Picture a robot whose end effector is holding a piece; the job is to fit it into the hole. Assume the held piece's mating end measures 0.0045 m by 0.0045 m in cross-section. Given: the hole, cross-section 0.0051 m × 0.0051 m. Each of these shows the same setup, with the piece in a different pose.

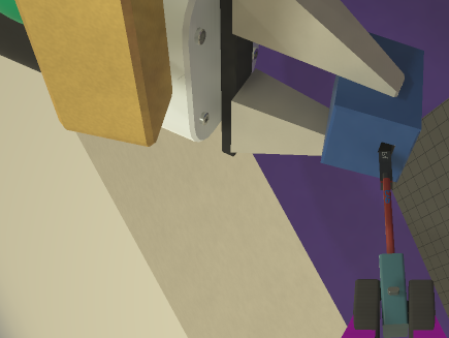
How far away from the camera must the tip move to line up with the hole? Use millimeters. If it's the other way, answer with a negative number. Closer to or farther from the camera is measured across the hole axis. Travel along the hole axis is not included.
-2
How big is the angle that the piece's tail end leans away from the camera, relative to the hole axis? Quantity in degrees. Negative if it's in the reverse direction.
5
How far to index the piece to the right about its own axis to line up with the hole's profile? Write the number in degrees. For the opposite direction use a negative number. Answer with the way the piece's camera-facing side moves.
17
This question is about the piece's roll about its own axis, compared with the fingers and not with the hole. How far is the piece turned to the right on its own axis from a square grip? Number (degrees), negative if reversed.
0

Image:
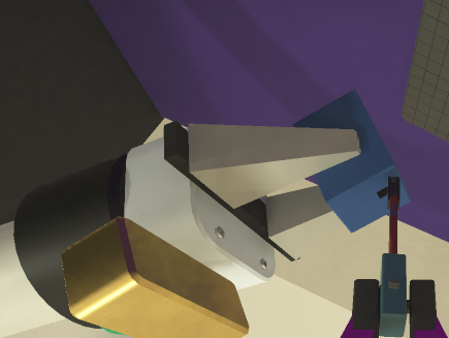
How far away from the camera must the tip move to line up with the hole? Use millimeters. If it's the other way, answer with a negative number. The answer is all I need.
8
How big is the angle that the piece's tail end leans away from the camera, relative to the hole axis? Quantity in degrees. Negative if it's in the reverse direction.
-19

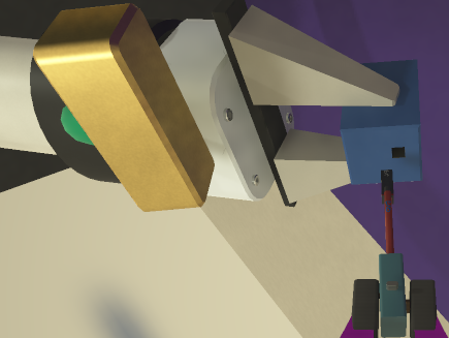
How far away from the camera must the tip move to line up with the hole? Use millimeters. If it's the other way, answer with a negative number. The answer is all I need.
0
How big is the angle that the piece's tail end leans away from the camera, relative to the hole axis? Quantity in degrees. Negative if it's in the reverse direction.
0
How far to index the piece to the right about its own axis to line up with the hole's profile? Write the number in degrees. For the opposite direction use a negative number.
-5
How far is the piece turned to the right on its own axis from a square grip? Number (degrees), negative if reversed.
0

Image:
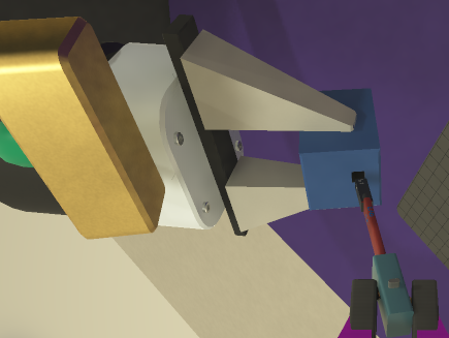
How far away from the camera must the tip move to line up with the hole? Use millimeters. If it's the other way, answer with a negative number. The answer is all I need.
1
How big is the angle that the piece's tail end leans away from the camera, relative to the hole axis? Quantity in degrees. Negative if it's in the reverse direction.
0
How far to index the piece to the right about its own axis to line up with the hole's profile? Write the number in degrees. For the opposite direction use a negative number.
-3
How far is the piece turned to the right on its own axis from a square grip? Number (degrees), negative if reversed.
3

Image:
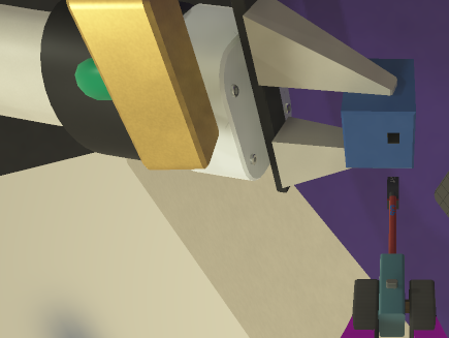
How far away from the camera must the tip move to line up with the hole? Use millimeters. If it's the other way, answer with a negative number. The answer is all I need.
0
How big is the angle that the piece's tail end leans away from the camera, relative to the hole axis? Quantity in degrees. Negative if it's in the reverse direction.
0
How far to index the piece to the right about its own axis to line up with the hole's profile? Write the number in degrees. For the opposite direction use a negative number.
0
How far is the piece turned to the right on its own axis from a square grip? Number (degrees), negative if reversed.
0

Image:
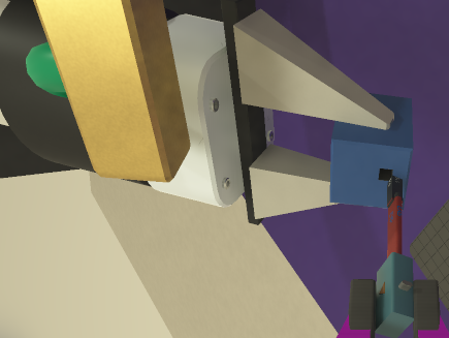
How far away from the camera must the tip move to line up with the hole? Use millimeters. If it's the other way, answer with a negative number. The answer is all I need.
-2
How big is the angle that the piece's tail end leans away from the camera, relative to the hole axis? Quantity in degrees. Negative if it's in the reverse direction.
7
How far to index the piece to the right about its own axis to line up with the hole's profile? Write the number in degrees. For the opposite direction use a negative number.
-20
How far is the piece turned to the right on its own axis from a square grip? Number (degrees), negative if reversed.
27

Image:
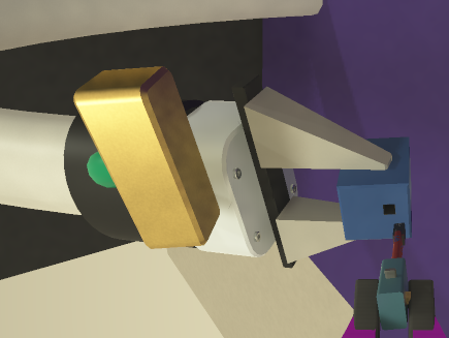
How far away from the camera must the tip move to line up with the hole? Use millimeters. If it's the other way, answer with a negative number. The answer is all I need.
-2
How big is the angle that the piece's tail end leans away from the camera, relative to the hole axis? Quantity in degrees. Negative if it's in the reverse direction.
-14

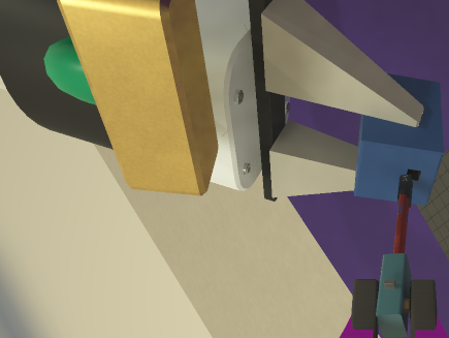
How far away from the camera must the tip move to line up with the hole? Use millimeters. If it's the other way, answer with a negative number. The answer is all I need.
-2
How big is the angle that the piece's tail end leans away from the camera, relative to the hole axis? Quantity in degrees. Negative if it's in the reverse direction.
-3
